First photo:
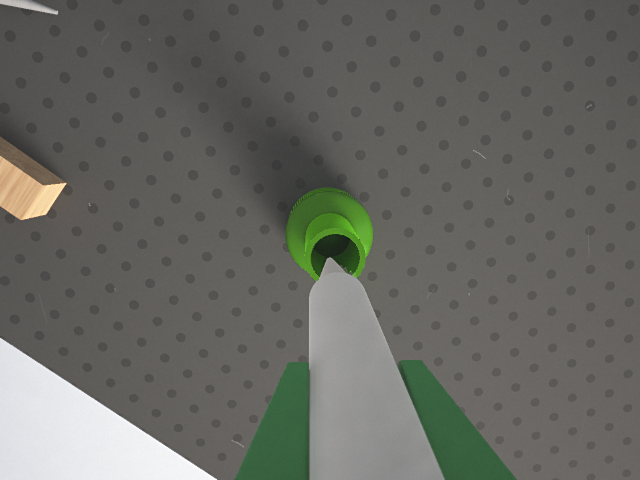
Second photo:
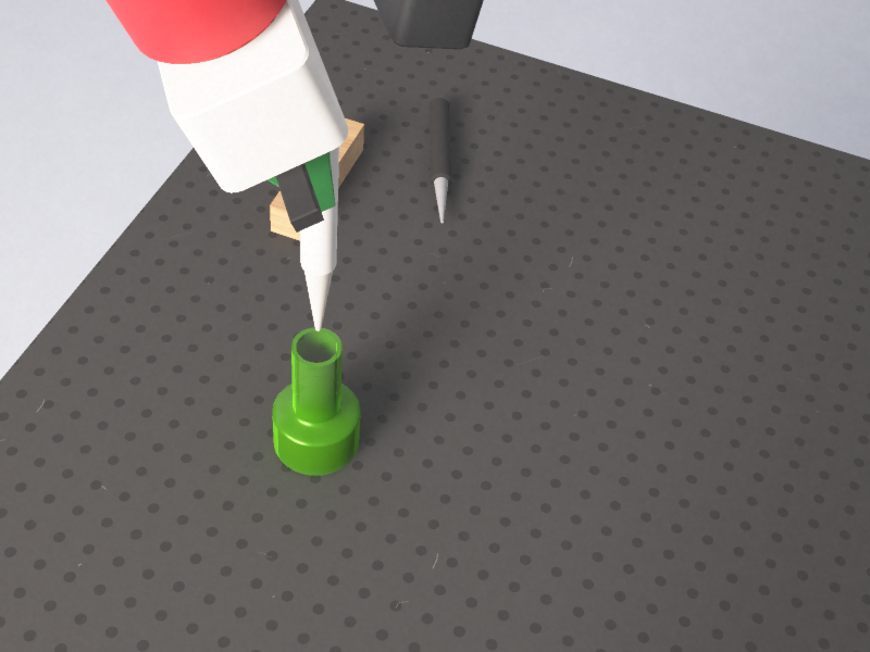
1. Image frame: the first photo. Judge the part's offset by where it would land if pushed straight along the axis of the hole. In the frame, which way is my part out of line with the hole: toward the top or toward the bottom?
top
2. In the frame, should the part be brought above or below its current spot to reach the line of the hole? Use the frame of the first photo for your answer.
Below
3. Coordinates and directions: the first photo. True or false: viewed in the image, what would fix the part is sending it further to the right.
True
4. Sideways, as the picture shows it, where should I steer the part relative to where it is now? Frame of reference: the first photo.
Further right
